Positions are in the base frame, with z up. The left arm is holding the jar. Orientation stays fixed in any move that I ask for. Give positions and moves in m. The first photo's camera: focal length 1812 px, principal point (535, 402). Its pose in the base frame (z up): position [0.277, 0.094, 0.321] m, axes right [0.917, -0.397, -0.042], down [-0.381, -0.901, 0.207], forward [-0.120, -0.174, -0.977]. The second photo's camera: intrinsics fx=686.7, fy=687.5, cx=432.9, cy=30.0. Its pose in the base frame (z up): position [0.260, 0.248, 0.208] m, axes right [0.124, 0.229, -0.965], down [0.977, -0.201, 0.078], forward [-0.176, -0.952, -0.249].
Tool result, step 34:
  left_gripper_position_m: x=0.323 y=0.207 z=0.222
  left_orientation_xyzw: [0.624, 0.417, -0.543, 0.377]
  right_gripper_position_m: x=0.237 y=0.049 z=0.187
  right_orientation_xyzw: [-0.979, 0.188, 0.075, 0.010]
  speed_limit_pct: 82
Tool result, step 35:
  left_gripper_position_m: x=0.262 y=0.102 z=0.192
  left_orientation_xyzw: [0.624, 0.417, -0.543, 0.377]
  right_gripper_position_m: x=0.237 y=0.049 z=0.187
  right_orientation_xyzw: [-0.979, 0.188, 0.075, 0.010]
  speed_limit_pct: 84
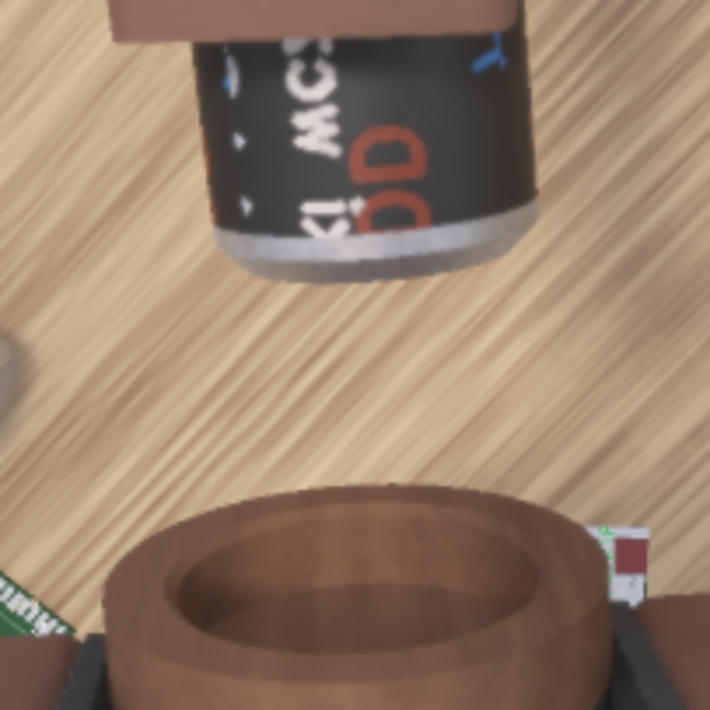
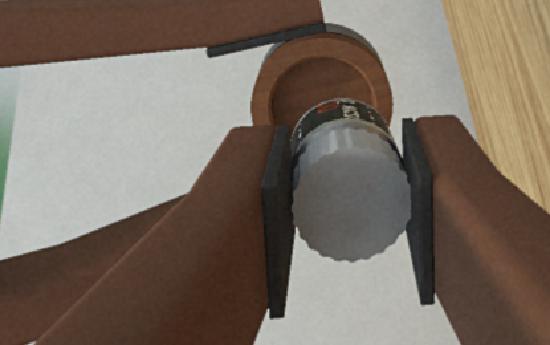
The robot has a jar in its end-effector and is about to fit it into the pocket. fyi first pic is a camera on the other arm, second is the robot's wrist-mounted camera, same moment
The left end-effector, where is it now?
x=0.262 y=0.102 z=0.192

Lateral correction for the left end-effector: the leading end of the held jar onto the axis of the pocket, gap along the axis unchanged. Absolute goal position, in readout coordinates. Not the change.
x=0.260 y=0.102 z=0.196

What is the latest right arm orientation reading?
[-0.979, 0.188, 0.075, 0.010]

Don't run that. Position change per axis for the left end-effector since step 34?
x=-0.061 y=-0.105 z=-0.030
